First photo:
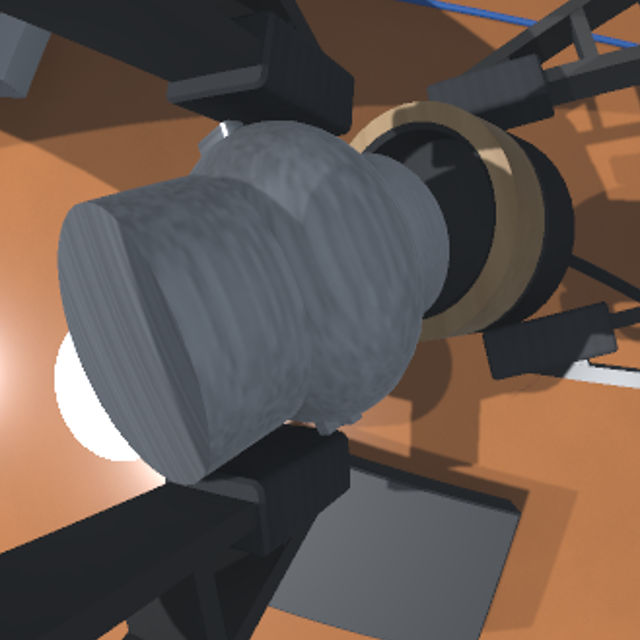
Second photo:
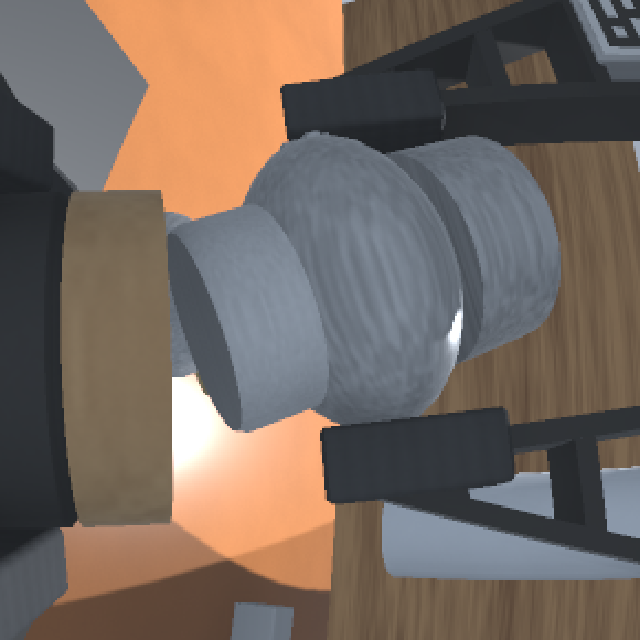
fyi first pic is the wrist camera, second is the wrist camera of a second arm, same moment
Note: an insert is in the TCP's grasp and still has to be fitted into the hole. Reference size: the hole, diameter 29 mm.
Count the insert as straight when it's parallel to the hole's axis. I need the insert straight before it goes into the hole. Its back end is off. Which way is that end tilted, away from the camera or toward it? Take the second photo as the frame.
Away from the camera.
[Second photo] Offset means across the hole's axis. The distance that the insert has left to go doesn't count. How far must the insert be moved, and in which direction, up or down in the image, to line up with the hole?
2.6 mm down
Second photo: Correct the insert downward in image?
Yes
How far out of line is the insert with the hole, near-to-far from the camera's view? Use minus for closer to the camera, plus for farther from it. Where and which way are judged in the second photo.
+2.5 mm
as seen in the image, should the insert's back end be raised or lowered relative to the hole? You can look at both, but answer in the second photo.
it should be lowered.
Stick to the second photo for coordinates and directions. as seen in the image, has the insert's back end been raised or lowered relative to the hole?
it's been raised.
